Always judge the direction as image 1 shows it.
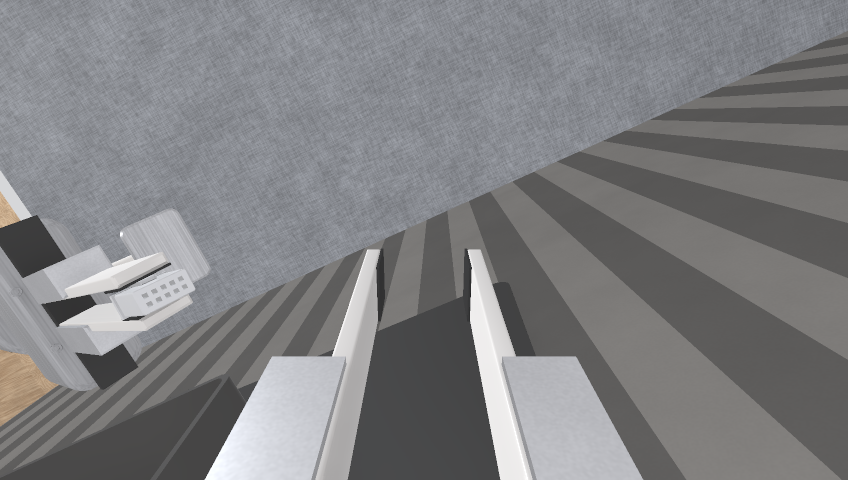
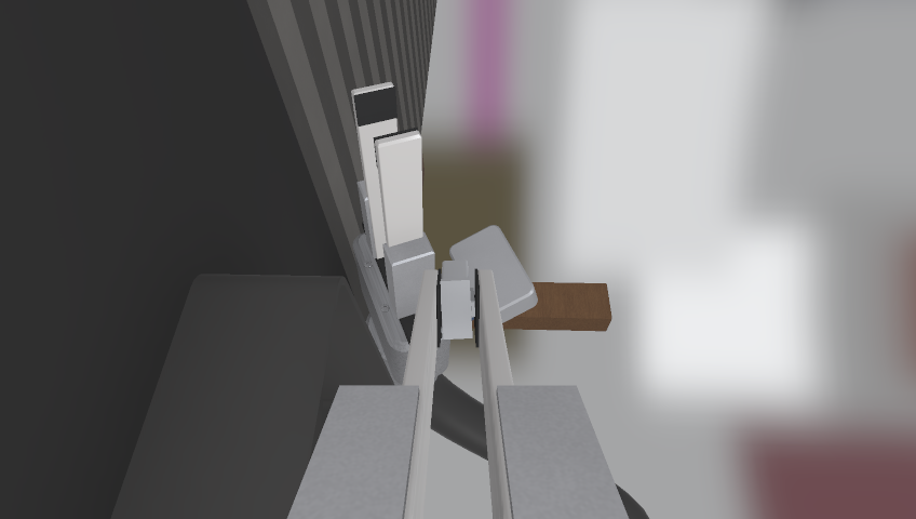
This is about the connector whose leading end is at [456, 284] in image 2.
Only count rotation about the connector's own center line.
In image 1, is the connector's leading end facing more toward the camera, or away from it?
Toward
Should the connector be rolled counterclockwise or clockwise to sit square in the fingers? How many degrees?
Counterclockwise, 3°
